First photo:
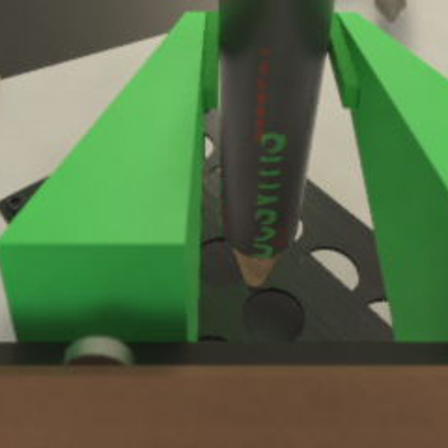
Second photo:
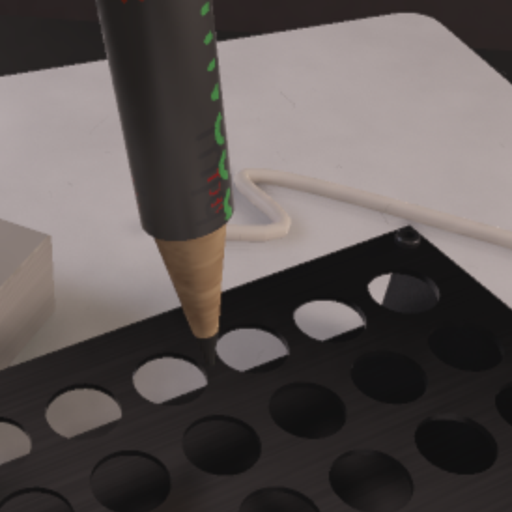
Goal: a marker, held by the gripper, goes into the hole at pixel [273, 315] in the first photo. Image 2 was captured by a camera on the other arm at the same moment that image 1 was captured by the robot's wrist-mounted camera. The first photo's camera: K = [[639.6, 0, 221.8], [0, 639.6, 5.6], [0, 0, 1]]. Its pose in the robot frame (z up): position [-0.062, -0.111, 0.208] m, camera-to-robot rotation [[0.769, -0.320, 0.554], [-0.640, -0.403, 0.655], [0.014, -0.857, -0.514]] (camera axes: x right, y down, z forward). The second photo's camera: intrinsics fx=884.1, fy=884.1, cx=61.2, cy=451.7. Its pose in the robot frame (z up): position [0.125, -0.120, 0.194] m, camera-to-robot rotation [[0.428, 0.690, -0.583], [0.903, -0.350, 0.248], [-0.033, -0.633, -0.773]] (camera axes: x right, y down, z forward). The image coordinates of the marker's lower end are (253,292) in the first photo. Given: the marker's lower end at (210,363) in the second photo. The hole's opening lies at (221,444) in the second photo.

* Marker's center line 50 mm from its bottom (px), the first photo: (261,192)
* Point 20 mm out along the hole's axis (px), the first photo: (277,270)
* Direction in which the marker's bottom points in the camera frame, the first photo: [0.00, 0.73, 0.69]
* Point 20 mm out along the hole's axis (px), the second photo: (231,383)
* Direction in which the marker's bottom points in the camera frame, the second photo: [0.23, 0.67, 0.71]
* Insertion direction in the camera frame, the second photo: [0.03, 0.63, 0.77]
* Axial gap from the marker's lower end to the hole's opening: 18 mm
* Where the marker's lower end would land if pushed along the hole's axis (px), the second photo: (203,418)
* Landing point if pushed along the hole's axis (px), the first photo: (250,333)

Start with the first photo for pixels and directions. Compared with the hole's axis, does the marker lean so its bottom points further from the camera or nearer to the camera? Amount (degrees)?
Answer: Further, 12.3 degrees

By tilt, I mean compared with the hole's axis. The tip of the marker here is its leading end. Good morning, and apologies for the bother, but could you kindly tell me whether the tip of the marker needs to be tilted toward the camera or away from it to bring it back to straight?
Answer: Toward

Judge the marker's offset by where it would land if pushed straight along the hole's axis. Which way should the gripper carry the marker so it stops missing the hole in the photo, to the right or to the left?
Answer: It should carry it to the right.

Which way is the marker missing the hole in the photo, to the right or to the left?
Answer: It's missing it to the left.

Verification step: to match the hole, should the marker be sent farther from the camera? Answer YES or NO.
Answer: YES

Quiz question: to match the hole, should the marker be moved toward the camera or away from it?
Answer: Away from it
